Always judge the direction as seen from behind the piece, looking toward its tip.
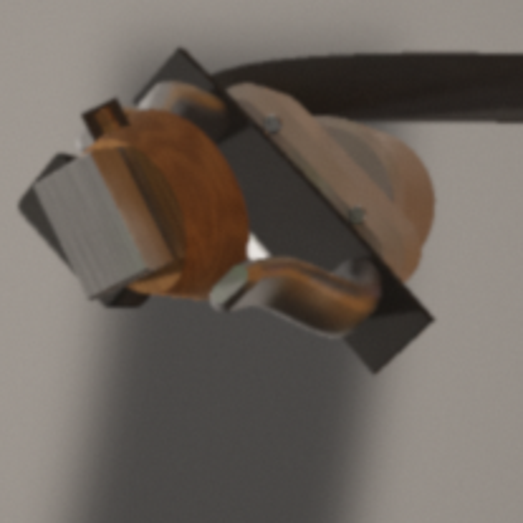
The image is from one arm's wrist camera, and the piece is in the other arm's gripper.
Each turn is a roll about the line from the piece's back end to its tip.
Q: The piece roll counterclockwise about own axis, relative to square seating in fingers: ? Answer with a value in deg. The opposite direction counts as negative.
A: 18
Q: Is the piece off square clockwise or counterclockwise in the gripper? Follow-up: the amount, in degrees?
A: 18° counterclockwise
